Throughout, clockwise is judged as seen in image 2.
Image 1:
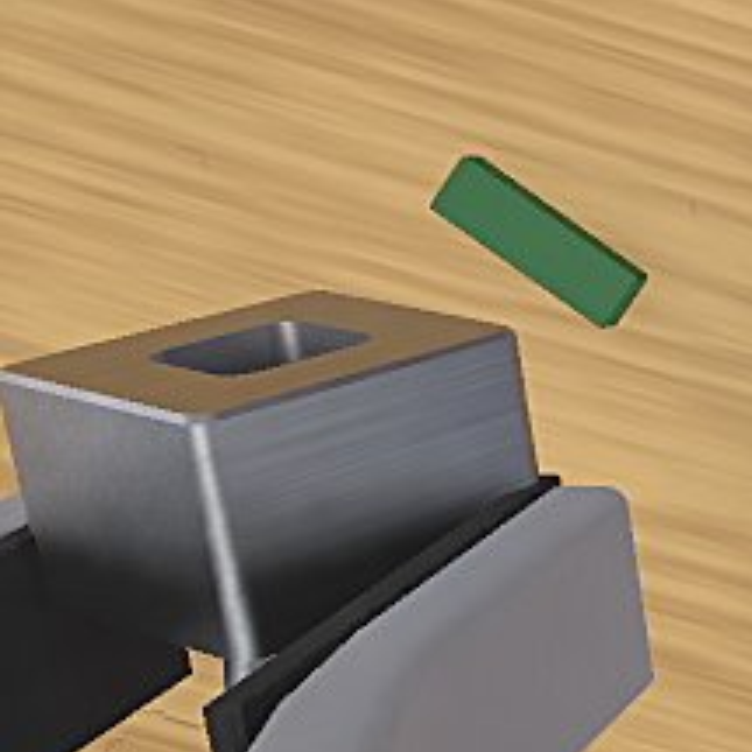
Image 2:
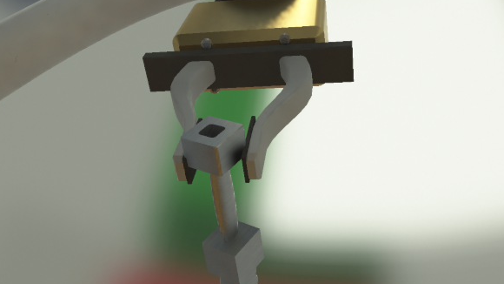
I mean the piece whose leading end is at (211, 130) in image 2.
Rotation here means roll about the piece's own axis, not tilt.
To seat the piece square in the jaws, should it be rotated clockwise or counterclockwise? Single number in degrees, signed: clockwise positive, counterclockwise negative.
-27
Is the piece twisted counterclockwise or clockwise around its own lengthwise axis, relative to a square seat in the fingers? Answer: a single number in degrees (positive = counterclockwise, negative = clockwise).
-27
